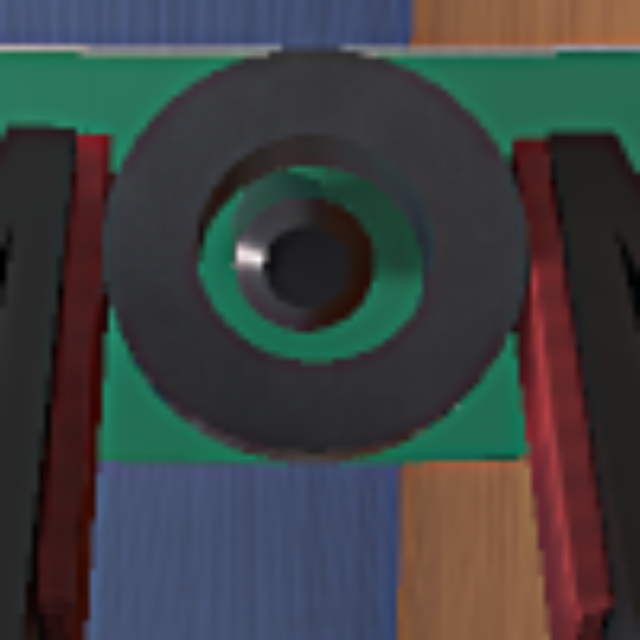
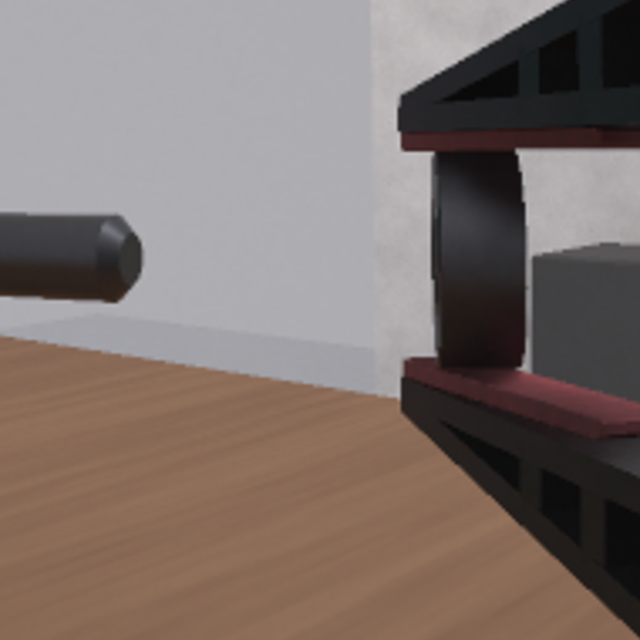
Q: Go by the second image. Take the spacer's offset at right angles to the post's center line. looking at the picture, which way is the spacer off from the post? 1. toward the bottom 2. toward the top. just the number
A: 2

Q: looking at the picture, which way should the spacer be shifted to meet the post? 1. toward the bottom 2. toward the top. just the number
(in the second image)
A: 1

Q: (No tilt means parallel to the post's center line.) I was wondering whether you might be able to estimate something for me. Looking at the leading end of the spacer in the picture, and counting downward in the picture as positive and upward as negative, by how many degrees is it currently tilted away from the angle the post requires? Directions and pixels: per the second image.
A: +2°

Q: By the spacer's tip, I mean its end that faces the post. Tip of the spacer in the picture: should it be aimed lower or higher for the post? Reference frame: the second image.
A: higher

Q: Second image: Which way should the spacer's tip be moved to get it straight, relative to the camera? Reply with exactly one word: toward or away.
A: away

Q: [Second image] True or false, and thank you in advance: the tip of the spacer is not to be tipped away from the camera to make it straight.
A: False

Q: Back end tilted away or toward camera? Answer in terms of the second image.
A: away

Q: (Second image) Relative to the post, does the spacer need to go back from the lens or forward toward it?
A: Forward toward the lens, 2 mm.

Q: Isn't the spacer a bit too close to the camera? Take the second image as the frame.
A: No

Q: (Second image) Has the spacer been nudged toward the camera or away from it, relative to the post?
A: Away from it
